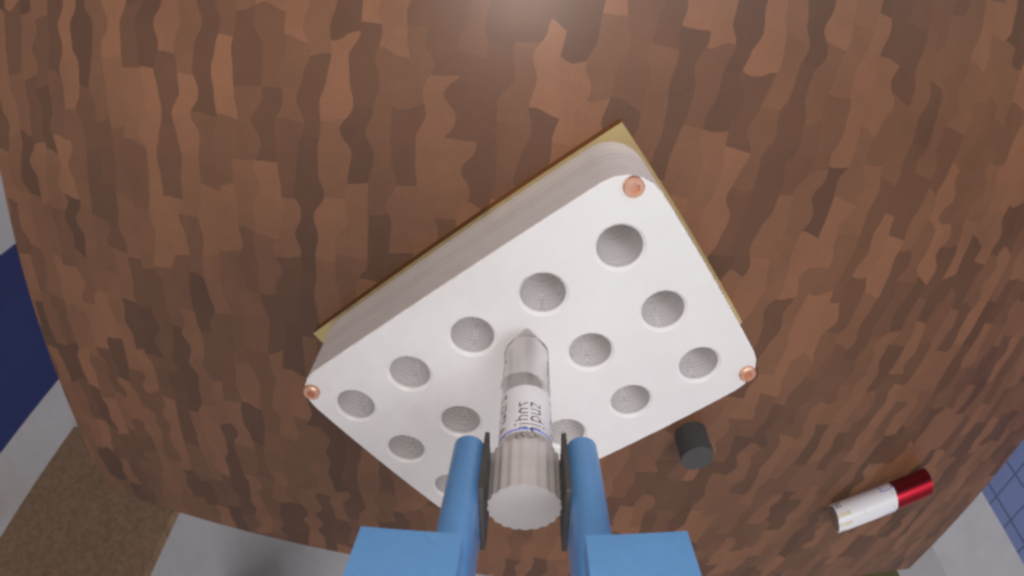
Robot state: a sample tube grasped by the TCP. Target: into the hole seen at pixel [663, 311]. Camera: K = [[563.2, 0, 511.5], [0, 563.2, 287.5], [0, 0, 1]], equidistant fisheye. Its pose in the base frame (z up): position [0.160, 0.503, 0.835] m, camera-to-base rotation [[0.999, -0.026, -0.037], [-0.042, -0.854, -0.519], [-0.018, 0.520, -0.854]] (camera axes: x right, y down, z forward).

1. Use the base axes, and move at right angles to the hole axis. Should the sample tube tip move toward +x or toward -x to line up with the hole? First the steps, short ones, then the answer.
Move to the right ≈ 42.0 mm, along [0.98, 0.19, 0.00]
Move further from the camera ≈ 1.9 mm, along [0.19, -0.98, 0.00]
x: 42.0 × 0.98 + 1.9 × 0.19 = 41.5 mm
Answer: +x
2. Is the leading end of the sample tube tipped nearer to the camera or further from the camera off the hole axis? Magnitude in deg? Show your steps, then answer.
Leading end at (526, 332)
50 mm back along its center line: (525, 452)
If it were straight, that would be at (527, 456)
The difference has a component of 5.1 px nearer to the camera
At about 2.9 px/mm, that's 5.1 / 2.9 = 1.8 mm
Its rear end leans asin(1.8 / 50) = 2° that way, so its leading end points further from the camera
Answer: 2 degrees further
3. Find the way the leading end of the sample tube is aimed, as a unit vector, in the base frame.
[0.01, -0.03, -1.00]
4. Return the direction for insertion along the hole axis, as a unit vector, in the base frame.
[0.00, 0.00, -1.00]
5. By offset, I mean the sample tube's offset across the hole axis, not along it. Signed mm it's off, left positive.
42.0 mm
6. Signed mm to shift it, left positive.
-42.0 mm
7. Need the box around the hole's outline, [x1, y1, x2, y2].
[641, 292, 685, 329]
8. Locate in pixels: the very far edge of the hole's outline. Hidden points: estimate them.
(665, 329)
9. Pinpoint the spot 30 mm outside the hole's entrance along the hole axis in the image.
(686, 375)
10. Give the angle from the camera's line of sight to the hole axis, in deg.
36
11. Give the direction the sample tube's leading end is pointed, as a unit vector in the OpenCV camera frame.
[0.03, -0.49, 0.87]
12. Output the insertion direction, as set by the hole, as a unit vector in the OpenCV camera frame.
[0.02, -0.52, 0.85]
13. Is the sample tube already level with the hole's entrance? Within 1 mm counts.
yes
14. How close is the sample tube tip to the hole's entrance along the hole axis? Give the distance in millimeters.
0.2 mm
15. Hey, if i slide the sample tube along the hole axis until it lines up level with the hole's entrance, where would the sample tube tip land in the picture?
(526, 332)
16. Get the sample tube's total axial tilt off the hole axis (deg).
2
